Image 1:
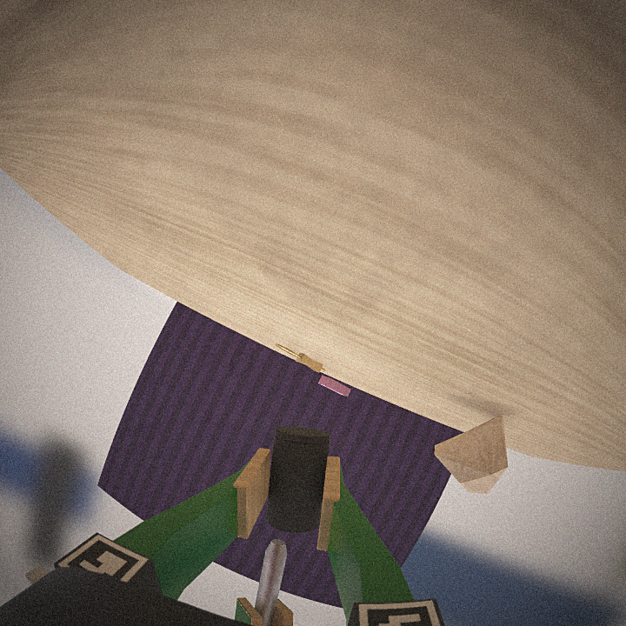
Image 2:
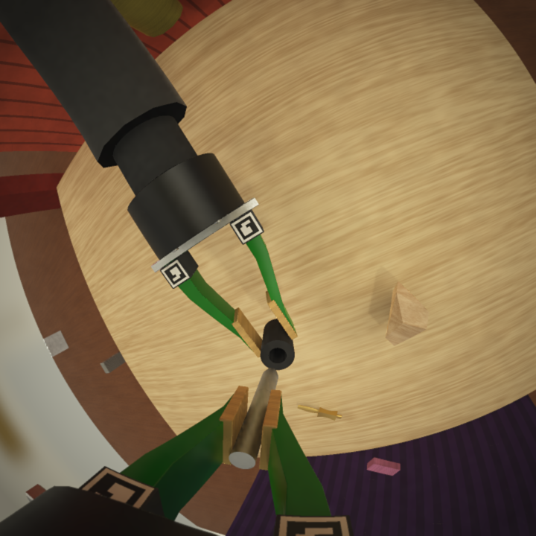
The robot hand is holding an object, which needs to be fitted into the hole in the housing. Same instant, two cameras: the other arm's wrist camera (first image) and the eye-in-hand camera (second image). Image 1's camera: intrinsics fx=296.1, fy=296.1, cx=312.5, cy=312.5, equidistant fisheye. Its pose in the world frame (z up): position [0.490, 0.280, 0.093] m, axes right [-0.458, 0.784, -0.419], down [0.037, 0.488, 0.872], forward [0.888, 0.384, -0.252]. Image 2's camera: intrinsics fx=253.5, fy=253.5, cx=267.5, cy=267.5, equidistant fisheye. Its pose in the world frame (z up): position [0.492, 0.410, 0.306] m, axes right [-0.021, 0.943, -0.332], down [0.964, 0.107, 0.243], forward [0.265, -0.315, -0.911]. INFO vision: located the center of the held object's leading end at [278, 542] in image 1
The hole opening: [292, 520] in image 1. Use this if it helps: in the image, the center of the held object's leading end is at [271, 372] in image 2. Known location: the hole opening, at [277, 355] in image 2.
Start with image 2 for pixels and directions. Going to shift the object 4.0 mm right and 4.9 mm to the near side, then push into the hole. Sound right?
No. Tilt the object's rear end 7° right and 4° to the far side, pivoting on its tip. Then make that move, and guide it straight in.
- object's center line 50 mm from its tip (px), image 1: [264, 611]
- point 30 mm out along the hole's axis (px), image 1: [287, 566]
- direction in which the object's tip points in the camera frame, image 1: [0.18, -0.92, 0.35]
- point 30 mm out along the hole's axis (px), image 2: [277, 377]
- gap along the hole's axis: 15.8 mm
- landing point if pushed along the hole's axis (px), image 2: [272, 361]
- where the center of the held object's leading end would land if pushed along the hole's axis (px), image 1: [281, 516]
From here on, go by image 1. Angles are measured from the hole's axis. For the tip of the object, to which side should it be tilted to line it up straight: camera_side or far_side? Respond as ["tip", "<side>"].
["tip", "camera_side"]
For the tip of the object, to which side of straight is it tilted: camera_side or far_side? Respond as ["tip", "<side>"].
["tip", "far_side"]
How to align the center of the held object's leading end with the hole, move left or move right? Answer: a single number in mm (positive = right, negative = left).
5.7
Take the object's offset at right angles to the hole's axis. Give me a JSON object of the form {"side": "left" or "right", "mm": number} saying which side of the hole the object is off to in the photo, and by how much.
{"side": "left", "mm": 5.7}
